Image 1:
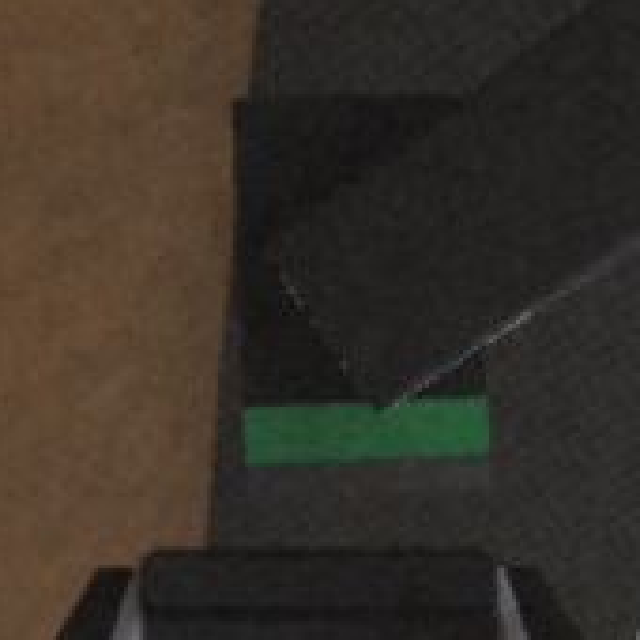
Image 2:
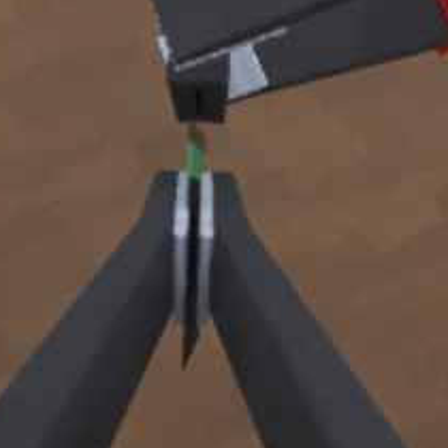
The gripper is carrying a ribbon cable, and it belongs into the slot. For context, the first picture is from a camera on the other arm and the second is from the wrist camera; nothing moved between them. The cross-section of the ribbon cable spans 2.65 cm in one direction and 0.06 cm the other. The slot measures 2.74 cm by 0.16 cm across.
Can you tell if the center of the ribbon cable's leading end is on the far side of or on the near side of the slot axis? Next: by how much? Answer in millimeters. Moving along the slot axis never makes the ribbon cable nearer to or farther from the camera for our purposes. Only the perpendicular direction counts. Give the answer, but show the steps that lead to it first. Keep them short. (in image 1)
Image 1: leading end at (371, 494), slot at (319, 552)
Image 2: leading end at (198, 129), slot at (199, 105)
Let g be the gap along the axis, d the offset away from image 1's camera, and s the offset to the right in image 1
s ≈ 5.7 mm
In image 1 it looks 6.2 mm out along the axis: 1.0 g + 0.09 d = 6.2
In image 2 it looks -0.1 mm across the axis (right is positive): -1.0 d = -0.1
Solving: g = 6.2 mm, d = 0.1 mm
Answer: Far side, 0.1 mm
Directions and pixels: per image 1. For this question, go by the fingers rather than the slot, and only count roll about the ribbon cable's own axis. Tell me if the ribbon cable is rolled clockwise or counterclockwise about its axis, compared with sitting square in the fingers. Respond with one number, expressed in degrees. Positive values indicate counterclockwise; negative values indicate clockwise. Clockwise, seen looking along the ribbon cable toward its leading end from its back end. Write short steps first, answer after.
Across its leading end, its midline runs from (253, 501) to (486, 488)
Square in the fingers, that would run from (254, 500) to (488, 489)
So it's rolled about 6° counterclockwise
Answer: 6
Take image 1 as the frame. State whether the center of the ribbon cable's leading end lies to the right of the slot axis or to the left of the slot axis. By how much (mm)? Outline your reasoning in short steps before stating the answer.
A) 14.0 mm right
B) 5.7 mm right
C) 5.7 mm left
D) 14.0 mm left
Leading end at (371, 494), slot at (319, 552)
Gap along the axis ≈ 6.2 mm
Pushed straight in, it lands at (371, 552)
Its miss has a component of 52.4 px right
Scale that way ≈ 9.26 px/mm
Offset = 52.4 / 9.26 = 5.7 mm
Answer: B
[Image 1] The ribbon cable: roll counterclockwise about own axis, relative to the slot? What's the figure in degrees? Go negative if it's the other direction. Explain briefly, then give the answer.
Across its leading end, its midline runs from (253, 501) to (486, 488)
Matched to the slot, that would run from (253, 501) to (488, 489)
So it's rolled about 5° counterclockwise
Answer: 5
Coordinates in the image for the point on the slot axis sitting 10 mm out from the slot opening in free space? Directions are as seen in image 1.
(319, 459)
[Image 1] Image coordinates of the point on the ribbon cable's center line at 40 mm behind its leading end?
(352, 135)
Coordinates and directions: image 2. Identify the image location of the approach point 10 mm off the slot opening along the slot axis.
(198, 152)
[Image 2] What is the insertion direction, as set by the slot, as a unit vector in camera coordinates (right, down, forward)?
[0.03, -0.99, 0.15]
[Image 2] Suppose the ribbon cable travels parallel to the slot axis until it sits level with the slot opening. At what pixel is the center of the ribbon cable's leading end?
(199, 99)
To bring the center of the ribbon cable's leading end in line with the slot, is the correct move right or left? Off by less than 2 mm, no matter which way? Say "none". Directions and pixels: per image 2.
none
